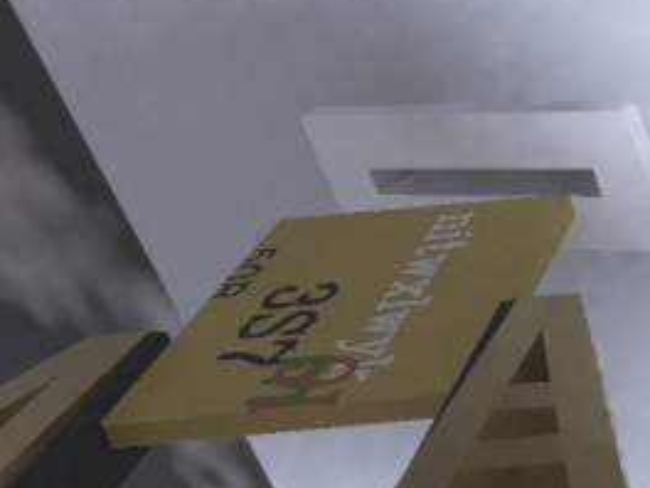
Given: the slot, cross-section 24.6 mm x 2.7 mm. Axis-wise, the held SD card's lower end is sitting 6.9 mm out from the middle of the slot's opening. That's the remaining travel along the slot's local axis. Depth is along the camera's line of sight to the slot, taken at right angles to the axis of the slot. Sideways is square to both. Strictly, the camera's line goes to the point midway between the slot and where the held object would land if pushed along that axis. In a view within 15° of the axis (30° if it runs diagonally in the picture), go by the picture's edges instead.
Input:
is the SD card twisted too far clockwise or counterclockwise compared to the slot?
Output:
clockwise

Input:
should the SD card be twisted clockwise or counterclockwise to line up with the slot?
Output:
counterclockwise

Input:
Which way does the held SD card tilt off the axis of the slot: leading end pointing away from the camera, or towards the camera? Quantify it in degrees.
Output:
20° away

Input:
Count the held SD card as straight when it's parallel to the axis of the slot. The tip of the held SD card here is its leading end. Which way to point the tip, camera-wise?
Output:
Toward the camera.
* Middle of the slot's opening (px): [482, 182]
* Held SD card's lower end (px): [429, 216]
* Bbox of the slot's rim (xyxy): [366, 168, 603, 196]
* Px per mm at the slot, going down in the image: 12.1
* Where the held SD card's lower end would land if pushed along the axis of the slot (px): [481, 179]
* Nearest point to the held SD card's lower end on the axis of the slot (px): [430, 219]
